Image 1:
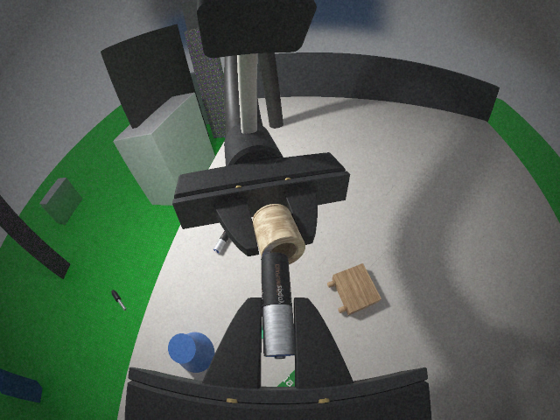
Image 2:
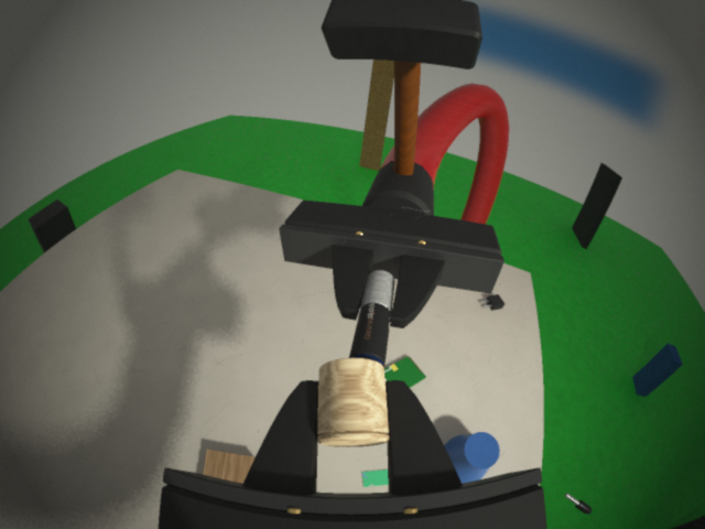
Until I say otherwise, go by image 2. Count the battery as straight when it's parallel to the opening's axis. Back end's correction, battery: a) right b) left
b

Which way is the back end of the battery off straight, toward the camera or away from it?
Away from the camera, by 11°.

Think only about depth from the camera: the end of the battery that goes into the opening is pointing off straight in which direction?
Toward the camera

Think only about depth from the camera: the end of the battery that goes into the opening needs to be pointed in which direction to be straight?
Away from the camera

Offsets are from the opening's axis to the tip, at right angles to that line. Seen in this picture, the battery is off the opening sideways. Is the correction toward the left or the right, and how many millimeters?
Toward the left, 5.8 mm

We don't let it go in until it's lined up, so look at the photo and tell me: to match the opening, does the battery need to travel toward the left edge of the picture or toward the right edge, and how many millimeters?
Toward the left edge, 5.8 mm

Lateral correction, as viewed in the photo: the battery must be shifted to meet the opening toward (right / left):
Left
